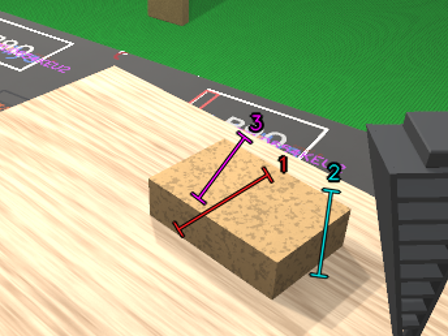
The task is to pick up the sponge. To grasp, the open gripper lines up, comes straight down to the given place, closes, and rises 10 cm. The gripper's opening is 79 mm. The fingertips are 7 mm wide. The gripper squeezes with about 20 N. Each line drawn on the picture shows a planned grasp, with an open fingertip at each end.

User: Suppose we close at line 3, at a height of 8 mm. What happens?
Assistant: A finger hits the sponge on the way in.
